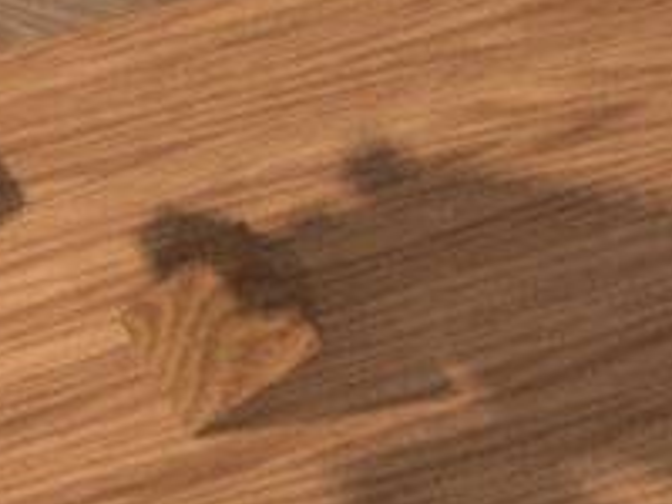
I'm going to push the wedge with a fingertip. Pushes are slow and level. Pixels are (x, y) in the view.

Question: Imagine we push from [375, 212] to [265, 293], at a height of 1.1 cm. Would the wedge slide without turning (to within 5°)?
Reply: Yes.
